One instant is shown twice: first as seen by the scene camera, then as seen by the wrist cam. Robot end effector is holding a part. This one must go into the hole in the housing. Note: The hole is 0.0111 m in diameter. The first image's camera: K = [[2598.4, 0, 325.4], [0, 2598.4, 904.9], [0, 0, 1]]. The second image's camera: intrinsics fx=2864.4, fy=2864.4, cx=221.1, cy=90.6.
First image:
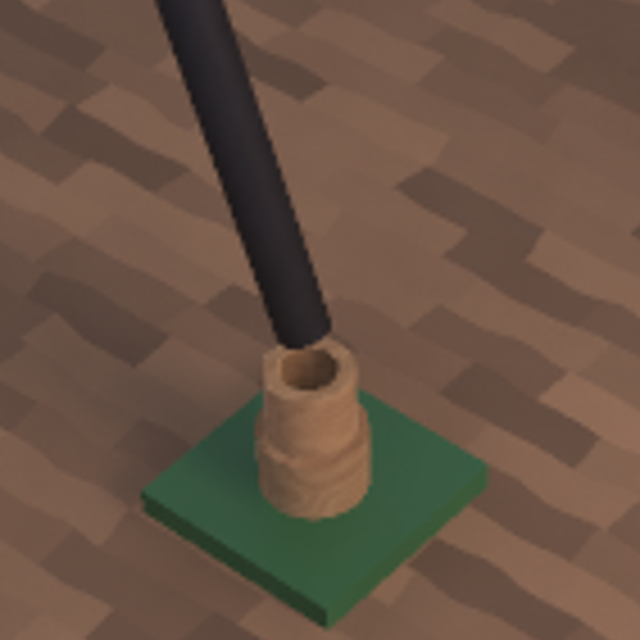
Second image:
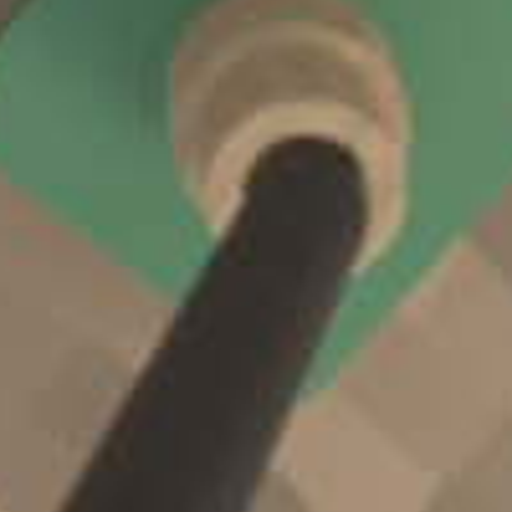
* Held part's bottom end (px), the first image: (303, 330)
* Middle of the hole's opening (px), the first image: (308, 367)
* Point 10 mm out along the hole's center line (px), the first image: (305, 327)
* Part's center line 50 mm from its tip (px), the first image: (223, 99)
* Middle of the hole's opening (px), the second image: (304, 194)
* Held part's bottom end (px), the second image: (307, 215)
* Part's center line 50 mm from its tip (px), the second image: (199, 426)
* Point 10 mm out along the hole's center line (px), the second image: (314, 237)
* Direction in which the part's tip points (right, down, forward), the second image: [0.17, -0.24, 0.95]
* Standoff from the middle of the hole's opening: 8 mm
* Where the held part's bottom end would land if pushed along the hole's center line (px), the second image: (299, 180)
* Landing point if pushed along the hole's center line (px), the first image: (305, 362)
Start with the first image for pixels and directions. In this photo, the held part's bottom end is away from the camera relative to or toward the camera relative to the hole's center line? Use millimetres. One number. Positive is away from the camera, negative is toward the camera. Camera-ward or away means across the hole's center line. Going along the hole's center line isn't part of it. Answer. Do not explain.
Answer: 1
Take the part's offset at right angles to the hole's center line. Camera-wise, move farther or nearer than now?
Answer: Nearer
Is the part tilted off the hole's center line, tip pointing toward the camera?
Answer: Yes
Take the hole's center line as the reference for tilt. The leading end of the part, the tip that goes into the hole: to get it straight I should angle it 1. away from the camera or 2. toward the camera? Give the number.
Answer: 1
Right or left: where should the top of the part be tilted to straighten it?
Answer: right
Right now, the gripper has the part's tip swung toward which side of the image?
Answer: Right
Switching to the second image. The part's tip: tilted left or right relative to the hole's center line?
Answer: Right
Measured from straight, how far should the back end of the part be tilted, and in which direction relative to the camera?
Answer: 7°, away from the camera
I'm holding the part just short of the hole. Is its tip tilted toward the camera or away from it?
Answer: Away from the camera.
